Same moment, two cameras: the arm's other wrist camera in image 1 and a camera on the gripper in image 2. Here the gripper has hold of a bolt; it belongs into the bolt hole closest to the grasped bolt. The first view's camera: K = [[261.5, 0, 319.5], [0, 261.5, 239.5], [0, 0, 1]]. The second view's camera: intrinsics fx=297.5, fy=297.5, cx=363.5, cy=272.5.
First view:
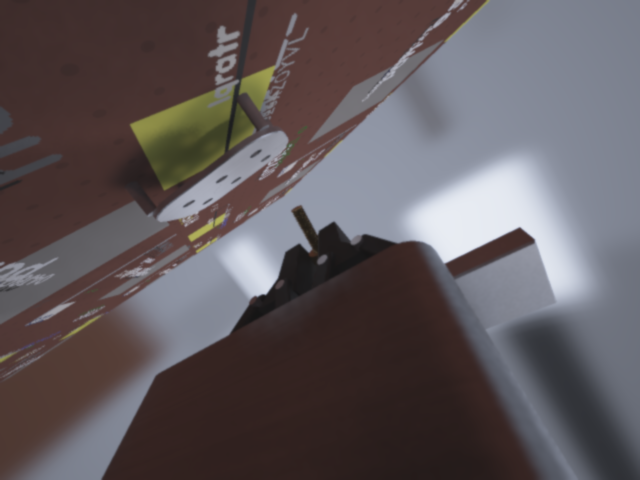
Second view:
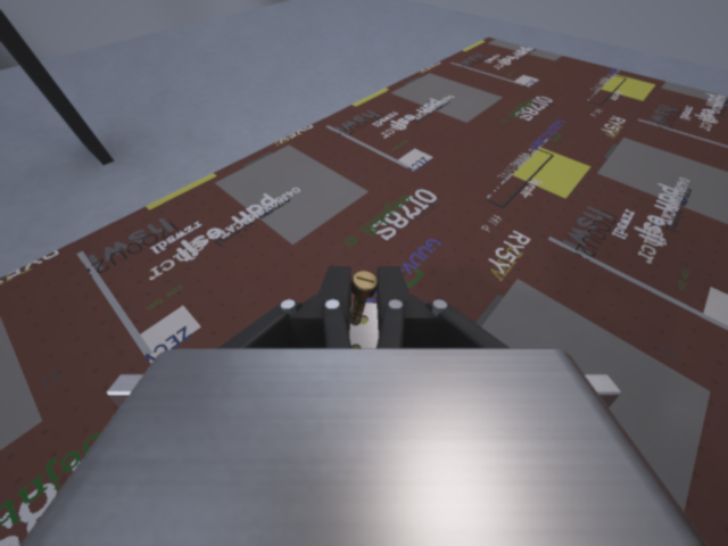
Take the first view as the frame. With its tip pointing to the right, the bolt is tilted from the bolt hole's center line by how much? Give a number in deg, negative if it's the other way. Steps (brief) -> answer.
Tip at [296, 208]
20 mm back along its center line: [315, 243]
If it were straight, that would be at [320, 243]
The difference has a component of 4.4 px to the left
At about 2.08 px/mm, that's 4.4 / 2.08 = 2.1 mm
Its rear end leans asin(2.1 / 20) = 6° that way, so its tip points to the right
Answer: 6

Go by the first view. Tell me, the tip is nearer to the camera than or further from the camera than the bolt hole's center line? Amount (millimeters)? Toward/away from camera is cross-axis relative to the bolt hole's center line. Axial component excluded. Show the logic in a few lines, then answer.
The first view: tip at [296, 208], bolt hole at [255, 153]
The second view: tip at [354, 321], bolt hole at [356, 349]
Let g be the gap along the axis, d the offset away from the first view's camera, and s the offset to the right in the first view
s ≈ 0.9 mm
In the first view it looks 28.9 mm out along the axis: 0.97 g + 0.24 d = 28.9
In the second view it looks 13.4 mm out along the axis: 0.38 g + 0.84 d + 0.38 s = 13.4
Solving: g = 29.2 mm, d = 2.3 mm
Answer: further, 2.3 mm

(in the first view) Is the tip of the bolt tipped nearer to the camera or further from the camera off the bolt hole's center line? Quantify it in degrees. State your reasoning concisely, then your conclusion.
If it were straight, the bolt would be seen about 90° from end-on
It's seen about 102° from end-on
Its rear end leans 102 - 90 = 12° further from the camera, so its tip points nearer to the camera
Answer: nearer, 12 deg

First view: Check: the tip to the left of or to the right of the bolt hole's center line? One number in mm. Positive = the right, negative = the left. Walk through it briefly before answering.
Tip at [296, 208], bolt hole at [255, 153]
Gap along the axis ≈ 29.1 mm
Pushed straight in, it lands at [258, 153]
Its miss has a component of 2.1 px to the right
Scale that way ≈ 2.27 px/mm
Offset = 2.1 / 2.27 = 0.9 mm
Answer: 0.9
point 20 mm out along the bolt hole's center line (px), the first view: [282, 192]
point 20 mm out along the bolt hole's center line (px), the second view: [355, 333]
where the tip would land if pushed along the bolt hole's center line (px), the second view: [356, 344]
